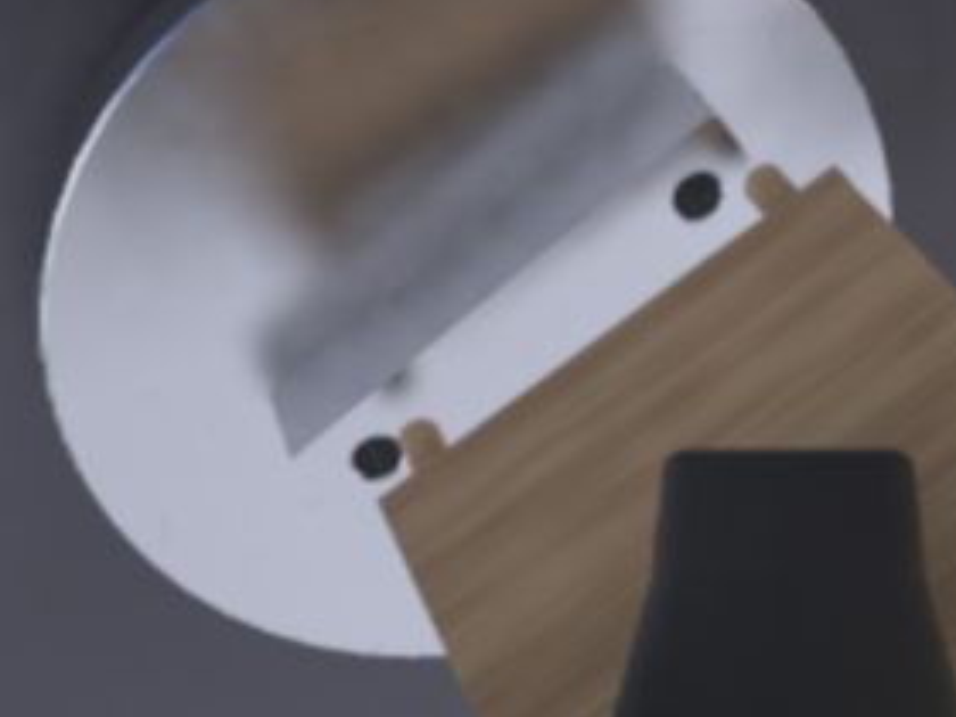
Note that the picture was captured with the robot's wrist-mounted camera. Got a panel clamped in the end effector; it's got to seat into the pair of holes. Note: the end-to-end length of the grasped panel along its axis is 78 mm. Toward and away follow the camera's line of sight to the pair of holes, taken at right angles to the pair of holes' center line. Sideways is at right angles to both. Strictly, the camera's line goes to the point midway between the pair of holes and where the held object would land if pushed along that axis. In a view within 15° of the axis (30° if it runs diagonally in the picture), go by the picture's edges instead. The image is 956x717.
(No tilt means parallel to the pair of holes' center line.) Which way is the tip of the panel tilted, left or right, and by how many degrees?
Left, 2 degrees
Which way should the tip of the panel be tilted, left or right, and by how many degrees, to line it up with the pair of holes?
Right, 2 degrees
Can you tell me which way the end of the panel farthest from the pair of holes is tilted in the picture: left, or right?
Right
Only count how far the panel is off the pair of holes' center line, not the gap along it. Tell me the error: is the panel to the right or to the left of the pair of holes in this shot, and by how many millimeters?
To the right, 6.0 millimeters
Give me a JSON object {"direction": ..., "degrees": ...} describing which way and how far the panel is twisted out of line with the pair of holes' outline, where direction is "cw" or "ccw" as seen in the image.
{"direction": "cw", "degrees": 5}
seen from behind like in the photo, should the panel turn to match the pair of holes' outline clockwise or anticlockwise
anticlockwise
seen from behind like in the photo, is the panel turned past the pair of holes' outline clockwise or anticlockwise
clockwise
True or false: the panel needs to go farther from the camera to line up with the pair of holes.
True
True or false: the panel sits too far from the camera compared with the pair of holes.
False
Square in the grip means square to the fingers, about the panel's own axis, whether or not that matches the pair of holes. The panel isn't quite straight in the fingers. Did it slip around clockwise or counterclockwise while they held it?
It slipped around counterclockwise, 27 degrees.
